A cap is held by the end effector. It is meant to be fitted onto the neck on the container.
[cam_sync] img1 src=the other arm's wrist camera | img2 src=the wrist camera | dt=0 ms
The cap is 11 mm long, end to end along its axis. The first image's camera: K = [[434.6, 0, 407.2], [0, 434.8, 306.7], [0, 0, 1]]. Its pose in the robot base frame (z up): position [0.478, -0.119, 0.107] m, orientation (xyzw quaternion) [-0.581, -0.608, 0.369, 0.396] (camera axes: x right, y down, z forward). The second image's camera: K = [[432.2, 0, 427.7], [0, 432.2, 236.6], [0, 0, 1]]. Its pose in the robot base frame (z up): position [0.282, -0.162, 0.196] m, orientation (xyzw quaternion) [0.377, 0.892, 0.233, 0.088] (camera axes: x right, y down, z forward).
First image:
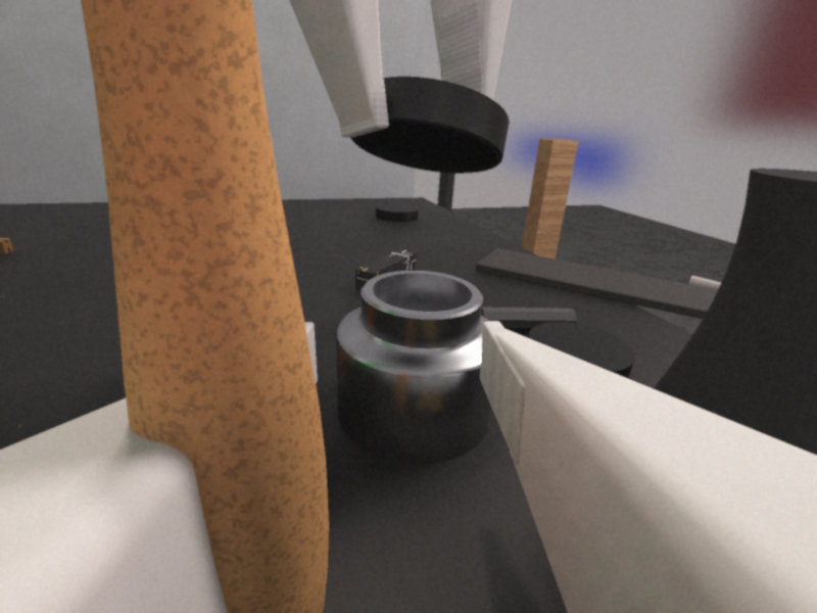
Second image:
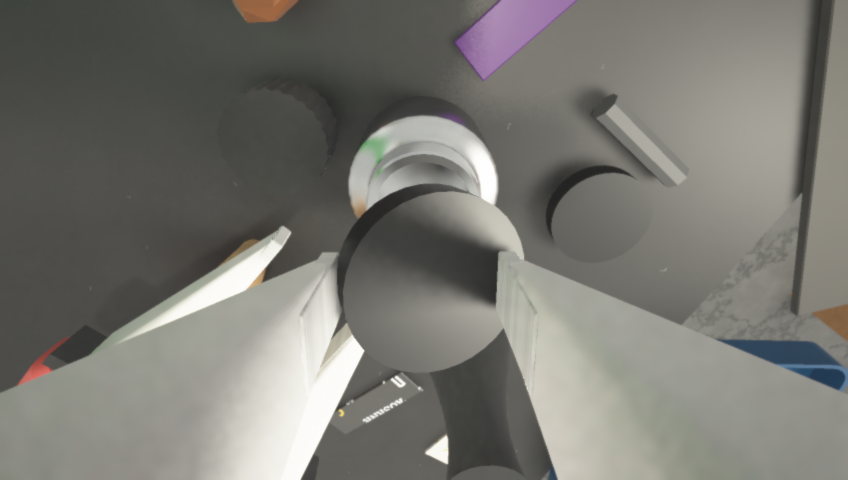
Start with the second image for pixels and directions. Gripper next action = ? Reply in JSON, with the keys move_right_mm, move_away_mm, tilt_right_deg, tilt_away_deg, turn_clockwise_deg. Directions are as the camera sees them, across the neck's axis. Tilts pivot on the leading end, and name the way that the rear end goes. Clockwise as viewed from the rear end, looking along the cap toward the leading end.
{"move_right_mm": 0.1, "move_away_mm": 3.0, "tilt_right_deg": -20, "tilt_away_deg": 10, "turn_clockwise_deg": 0}
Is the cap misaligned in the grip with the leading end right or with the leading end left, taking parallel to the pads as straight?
Left
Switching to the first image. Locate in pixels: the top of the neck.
(422, 290)
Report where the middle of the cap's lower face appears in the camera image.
(425, 150)
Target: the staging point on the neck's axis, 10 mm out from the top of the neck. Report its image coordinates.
(424, 264)
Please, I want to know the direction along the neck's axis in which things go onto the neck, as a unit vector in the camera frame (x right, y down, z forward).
[-0.05, 0.91, 0.41]
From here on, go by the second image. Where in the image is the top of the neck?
(424, 208)
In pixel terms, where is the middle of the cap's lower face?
(425, 271)
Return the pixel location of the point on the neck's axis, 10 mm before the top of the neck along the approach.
(424, 220)
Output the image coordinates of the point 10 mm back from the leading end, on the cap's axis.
(438, 285)
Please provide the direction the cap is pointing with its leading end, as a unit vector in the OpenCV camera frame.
[-0.35, -0.29, 0.89]
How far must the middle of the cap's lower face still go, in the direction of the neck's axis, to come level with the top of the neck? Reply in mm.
48.0 mm
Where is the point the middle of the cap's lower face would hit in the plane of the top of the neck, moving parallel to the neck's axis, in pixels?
(423, 201)
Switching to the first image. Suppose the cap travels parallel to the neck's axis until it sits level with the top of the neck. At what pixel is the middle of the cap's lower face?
(416, 287)
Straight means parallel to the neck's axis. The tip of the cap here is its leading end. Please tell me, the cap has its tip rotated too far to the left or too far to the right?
Too far to the left.
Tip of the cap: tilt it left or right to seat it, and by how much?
Right by 6°
